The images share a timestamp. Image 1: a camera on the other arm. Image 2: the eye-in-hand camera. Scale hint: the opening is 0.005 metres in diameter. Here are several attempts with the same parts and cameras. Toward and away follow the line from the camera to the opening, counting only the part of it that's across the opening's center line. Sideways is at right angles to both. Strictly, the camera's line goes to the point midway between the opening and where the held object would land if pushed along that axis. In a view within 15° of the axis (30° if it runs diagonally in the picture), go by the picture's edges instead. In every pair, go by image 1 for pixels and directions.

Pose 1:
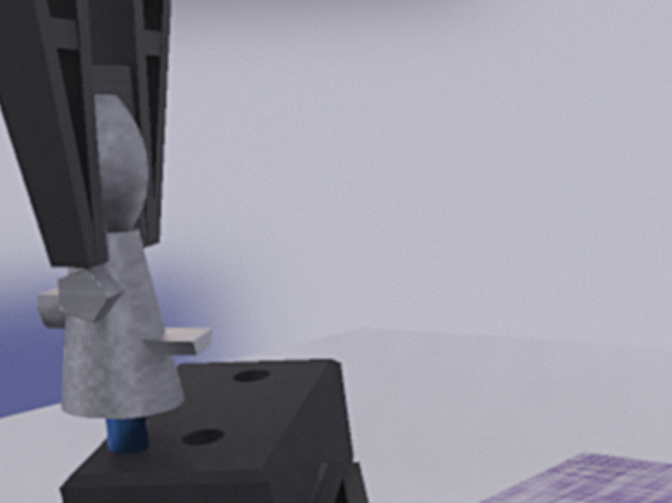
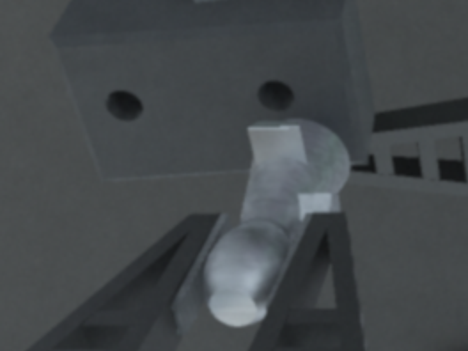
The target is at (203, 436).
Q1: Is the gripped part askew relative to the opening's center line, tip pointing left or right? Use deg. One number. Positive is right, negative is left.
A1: -6

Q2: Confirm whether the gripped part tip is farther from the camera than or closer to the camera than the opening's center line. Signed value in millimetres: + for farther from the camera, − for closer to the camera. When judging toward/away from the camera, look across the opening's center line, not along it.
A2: -0.5

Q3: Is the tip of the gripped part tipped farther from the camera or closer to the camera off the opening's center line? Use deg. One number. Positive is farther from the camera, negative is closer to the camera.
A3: -5

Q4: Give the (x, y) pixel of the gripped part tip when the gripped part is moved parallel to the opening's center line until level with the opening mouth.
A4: (129, 451)

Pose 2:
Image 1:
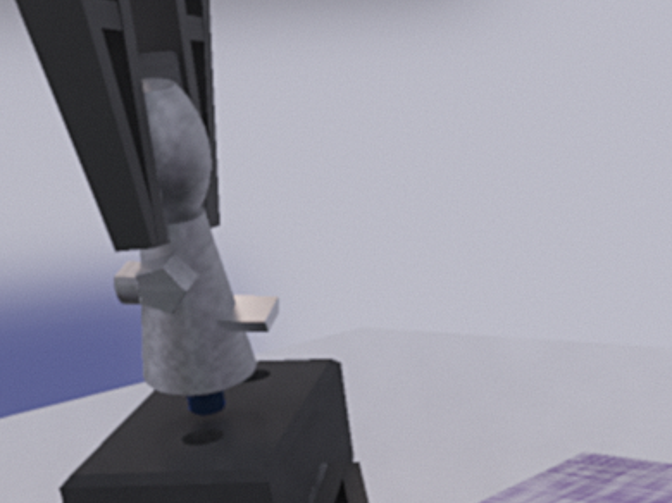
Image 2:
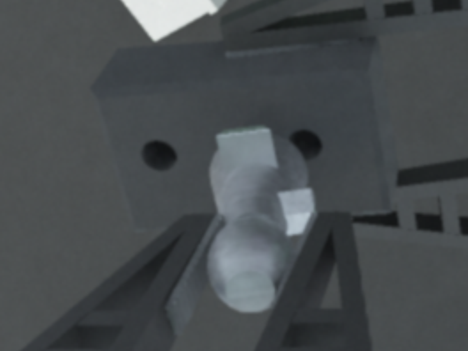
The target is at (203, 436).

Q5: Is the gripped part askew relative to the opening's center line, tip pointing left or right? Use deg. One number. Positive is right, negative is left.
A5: 0

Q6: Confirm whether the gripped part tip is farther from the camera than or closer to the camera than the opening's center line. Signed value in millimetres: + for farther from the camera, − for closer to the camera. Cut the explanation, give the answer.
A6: +6.4

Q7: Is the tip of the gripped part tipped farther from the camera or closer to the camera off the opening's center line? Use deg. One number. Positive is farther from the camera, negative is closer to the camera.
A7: +9

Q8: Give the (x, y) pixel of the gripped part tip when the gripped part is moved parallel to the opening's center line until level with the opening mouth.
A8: (209, 416)

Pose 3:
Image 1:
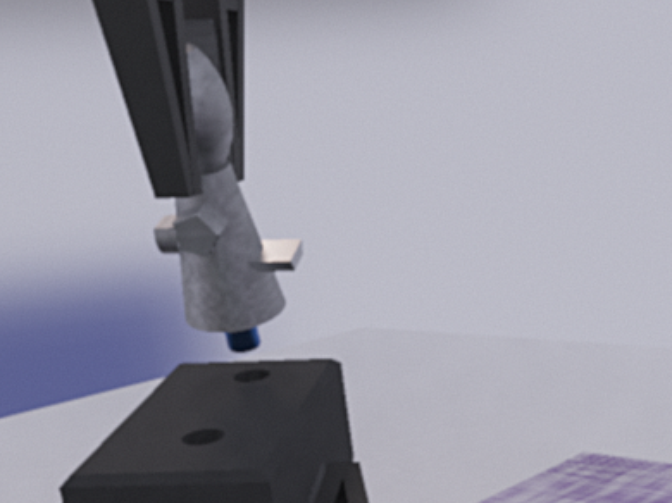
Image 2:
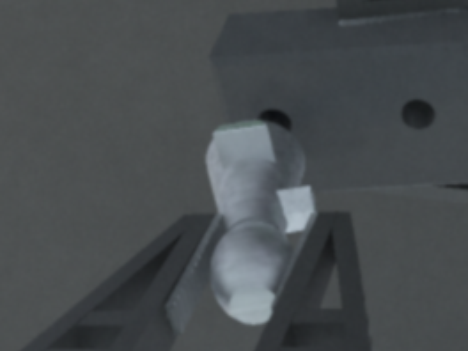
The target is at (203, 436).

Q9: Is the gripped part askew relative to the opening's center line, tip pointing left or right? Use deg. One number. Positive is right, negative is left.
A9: +4

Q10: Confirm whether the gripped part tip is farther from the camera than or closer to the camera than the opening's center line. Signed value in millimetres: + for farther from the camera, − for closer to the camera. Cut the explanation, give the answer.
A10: +22.0

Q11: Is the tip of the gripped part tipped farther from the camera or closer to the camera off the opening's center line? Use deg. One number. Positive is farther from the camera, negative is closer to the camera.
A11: +9

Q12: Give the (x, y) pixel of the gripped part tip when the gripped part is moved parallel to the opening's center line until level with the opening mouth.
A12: (249, 370)

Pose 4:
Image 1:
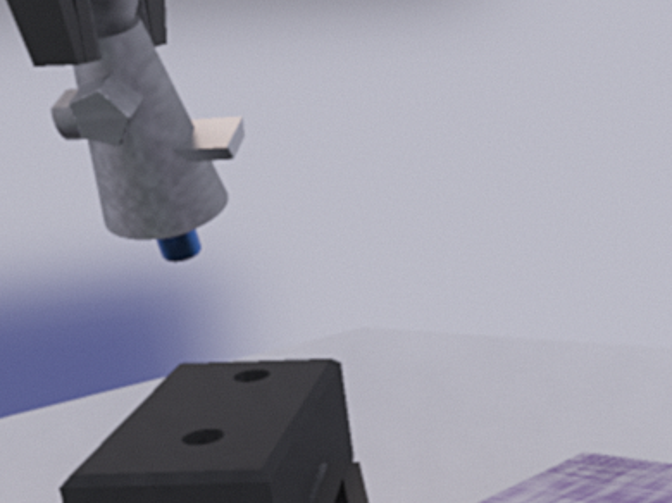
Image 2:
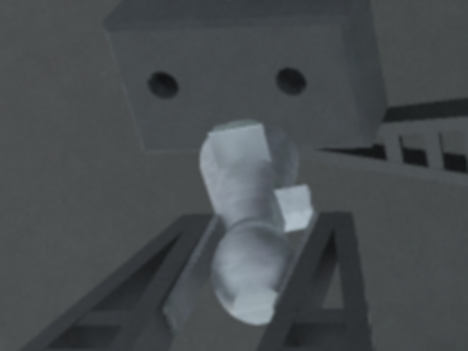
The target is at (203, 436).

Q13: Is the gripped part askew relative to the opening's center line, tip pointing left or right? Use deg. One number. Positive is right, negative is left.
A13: +7

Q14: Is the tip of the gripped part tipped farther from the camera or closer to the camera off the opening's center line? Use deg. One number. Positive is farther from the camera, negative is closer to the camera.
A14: +16

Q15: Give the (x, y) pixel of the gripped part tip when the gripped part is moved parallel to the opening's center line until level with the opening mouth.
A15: (217, 436)
